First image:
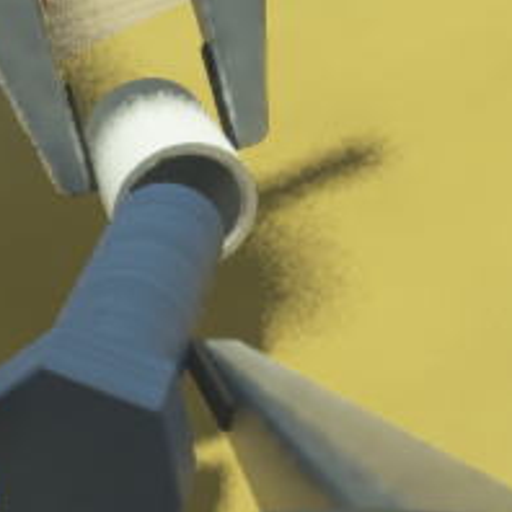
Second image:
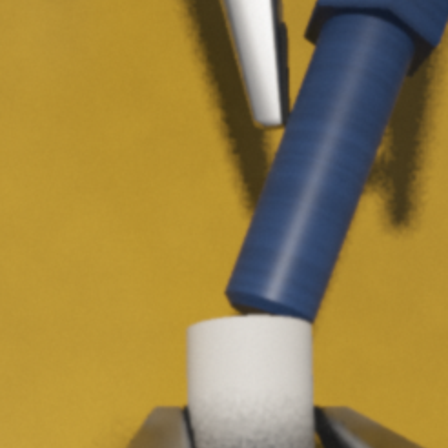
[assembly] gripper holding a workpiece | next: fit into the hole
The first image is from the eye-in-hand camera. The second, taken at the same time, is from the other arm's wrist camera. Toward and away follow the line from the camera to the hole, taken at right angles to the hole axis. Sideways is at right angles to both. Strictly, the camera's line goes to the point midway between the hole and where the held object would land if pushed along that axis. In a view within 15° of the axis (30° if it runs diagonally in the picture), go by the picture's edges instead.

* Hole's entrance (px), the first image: (184, 210)
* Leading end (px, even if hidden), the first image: (168, 231)
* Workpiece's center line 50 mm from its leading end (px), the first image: (107, 376)
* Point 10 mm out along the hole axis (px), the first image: (197, 234)
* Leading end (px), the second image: (265, 317)
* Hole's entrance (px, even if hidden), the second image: (248, 329)
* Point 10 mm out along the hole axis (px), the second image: (247, 281)
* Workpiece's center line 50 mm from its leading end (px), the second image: (349, 90)
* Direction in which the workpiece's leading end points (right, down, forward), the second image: [-0.35, 0.94, 0.01]
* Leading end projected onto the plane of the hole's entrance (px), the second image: (265, 331)
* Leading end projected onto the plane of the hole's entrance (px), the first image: (165, 224)
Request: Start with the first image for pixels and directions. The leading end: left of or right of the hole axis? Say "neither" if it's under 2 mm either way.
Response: Left
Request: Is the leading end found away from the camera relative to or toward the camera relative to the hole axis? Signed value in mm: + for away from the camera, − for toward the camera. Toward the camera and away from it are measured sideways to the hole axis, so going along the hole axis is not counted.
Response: 1
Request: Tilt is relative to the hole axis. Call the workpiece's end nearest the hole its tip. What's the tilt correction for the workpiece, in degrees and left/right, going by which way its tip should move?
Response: 18° left
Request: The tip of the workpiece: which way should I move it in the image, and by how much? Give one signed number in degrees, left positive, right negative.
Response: 18°
